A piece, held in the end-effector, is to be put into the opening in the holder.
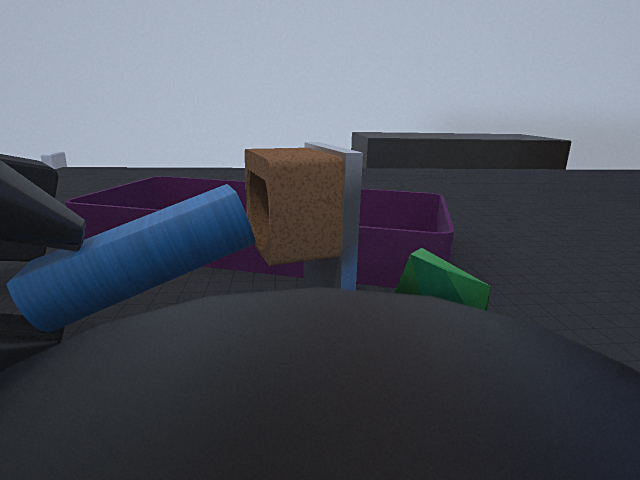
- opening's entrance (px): (256, 203)
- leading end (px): (239, 208)
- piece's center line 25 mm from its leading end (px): (172, 235)
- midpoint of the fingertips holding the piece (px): (72, 287)
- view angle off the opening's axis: 77 deg
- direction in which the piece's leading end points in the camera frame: [0.89, -0.40, 0.23]
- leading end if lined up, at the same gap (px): (239, 205)
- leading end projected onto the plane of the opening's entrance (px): (256, 206)

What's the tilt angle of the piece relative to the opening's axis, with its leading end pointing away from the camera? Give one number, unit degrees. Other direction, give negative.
-6

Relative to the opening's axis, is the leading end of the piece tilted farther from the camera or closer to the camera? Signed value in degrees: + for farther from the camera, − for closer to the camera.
-6

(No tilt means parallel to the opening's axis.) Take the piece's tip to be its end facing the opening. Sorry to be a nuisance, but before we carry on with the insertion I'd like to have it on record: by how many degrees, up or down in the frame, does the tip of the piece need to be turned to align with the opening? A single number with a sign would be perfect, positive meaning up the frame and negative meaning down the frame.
-18°

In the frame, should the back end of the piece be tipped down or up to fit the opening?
up

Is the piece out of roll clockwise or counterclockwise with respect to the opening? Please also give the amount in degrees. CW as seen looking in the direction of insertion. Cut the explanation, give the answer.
4 deg counterclockwise
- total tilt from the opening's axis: 19 deg
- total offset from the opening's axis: 1.3 mm
